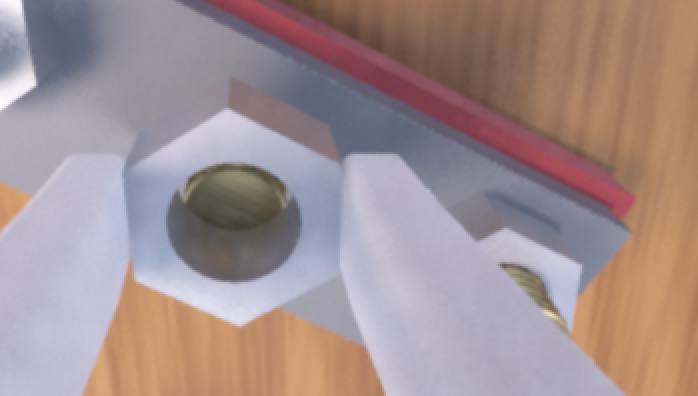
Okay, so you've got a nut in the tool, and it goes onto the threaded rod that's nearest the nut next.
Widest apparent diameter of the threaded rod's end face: 100 px
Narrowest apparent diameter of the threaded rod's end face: 88 px
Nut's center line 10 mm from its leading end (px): (234, 204)
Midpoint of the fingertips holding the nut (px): (233, 208)
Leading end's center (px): (235, 178)
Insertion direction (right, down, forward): [0.05, -0.40, 0.92]
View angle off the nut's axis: 24 degrees

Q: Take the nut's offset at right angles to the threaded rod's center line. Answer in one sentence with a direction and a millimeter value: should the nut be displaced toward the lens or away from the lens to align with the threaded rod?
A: It should be displaced 8.3 mm away from the lens.

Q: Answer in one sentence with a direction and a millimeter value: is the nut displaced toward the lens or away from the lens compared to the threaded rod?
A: It is displaced 8.3 mm toward the lens.
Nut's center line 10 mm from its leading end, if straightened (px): (232, 204)
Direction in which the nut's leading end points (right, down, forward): [0.02, -0.40, 0.92]
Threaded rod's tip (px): (233, 216)
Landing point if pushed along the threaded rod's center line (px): (236, 174)
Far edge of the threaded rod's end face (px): (228, 259)
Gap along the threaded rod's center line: 1.6 mm

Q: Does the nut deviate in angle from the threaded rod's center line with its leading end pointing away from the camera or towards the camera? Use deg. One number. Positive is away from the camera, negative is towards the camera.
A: 0
